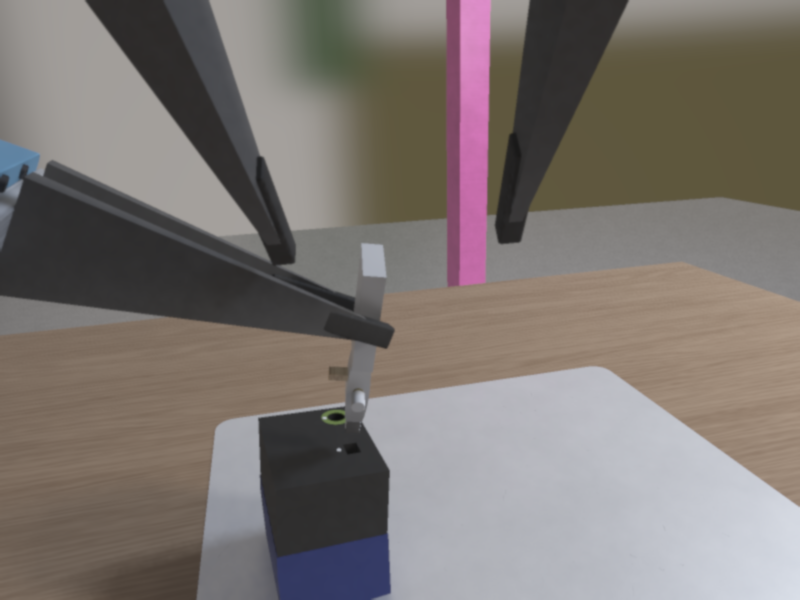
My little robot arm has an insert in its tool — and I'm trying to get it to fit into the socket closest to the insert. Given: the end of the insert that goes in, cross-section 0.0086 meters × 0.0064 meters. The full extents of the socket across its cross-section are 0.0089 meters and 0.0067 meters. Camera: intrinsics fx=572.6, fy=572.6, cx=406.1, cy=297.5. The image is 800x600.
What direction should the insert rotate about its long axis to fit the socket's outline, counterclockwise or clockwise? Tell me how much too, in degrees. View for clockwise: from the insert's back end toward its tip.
14° counterclockwise

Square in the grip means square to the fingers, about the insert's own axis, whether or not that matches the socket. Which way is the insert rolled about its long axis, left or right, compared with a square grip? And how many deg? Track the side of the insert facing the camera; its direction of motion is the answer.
18° left

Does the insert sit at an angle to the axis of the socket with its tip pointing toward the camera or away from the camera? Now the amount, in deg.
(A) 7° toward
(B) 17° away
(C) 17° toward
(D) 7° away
B

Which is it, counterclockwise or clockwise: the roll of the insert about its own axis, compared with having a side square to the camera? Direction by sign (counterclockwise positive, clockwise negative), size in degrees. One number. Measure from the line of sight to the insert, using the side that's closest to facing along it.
6

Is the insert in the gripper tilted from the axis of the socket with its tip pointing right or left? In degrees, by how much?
5° left

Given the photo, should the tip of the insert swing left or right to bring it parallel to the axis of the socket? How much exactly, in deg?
5° right

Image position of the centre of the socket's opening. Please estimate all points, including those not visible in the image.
(351, 448)

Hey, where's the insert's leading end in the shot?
(352, 426)

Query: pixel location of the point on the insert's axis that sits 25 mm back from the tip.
(357, 386)

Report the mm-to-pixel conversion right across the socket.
2.2

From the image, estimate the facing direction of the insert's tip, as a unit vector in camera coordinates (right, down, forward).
[-0.14, 0.83, 0.54]

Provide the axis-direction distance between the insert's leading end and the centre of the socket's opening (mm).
11.6

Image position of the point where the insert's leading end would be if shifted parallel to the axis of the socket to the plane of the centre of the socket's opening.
(351, 448)
